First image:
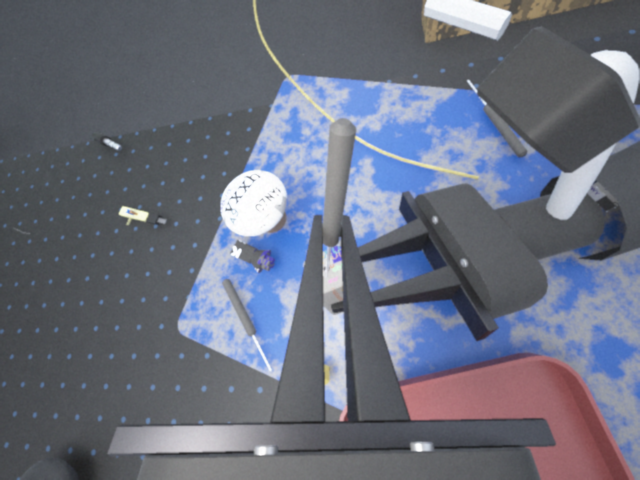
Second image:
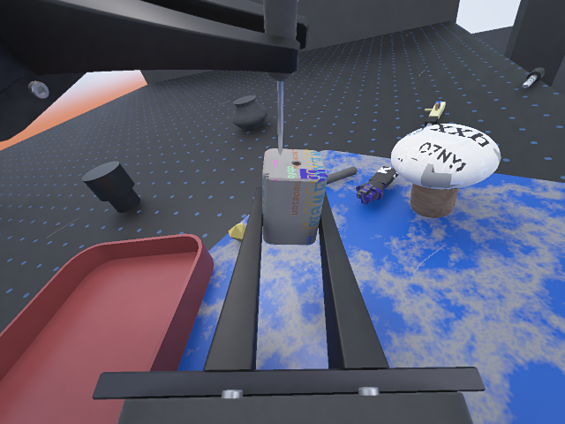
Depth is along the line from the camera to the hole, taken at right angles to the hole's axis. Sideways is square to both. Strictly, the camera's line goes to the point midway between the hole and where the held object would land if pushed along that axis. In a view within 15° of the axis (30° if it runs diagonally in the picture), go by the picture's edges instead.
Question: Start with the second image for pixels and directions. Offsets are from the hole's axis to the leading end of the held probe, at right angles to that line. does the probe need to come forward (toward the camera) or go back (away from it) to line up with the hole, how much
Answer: forward, 1.0 mm
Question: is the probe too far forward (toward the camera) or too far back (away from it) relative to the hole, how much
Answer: too far back, 1.0 mm
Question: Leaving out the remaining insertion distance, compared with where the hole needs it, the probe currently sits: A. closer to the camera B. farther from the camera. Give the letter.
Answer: B
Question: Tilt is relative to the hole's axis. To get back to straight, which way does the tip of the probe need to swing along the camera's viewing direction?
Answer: Toward the camera
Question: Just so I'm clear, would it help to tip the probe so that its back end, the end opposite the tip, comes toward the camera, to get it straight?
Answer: No
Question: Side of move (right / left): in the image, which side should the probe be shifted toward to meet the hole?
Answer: Right
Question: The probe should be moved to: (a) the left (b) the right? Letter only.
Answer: b
